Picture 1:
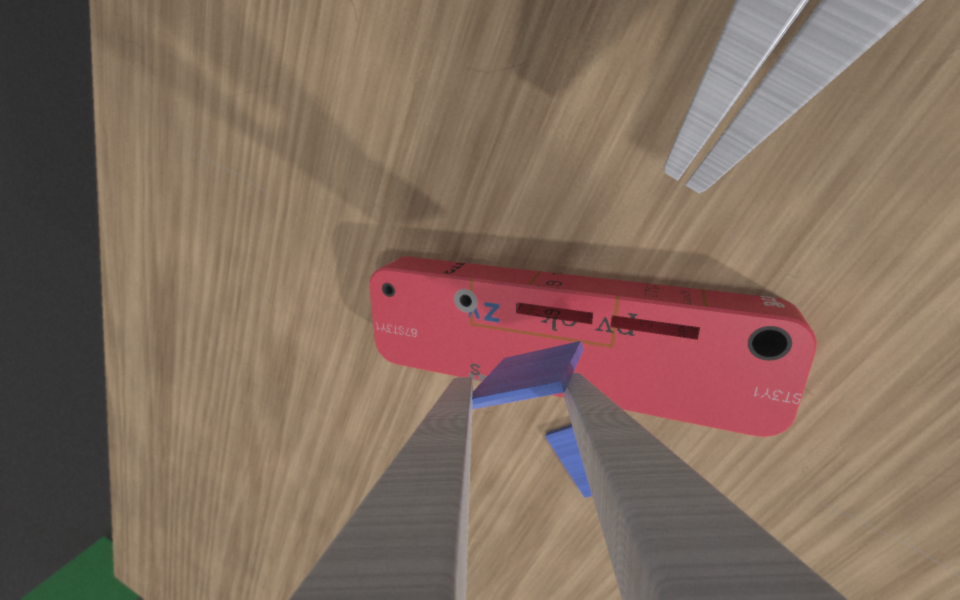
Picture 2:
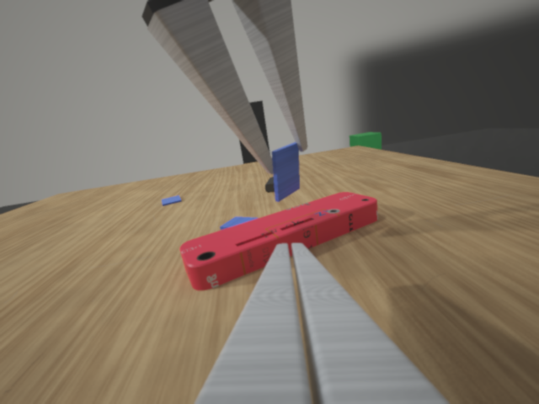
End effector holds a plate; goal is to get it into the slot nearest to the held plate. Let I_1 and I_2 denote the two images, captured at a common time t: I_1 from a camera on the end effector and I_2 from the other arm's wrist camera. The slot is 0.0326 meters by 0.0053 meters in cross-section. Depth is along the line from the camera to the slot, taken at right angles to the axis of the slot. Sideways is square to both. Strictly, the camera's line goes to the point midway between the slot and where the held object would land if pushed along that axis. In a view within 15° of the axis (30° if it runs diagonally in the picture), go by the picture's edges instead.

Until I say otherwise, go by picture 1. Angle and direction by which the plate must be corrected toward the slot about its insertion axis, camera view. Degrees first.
22° clockwise

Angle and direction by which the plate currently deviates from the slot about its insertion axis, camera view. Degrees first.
22° counterclockwise

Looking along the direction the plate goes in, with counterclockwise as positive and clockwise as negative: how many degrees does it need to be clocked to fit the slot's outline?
-22°

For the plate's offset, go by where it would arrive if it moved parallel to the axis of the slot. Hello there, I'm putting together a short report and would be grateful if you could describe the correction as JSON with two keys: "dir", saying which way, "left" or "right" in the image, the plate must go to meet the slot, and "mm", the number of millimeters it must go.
{"dir": "left", "mm": 3.9}

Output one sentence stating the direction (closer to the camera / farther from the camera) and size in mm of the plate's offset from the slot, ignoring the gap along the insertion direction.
The plate is 4.7 mm farther from the camera.

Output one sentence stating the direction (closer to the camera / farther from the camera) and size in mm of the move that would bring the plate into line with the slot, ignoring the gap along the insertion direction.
Move it 4.7 mm closer to the camera.

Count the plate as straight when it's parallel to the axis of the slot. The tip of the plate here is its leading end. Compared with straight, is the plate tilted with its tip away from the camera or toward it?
It's tilted with its tip away from the camera.

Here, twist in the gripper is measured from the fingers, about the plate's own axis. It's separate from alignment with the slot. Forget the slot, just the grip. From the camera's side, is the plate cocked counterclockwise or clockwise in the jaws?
counterclockwise

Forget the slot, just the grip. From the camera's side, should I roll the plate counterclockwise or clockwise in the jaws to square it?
clockwise
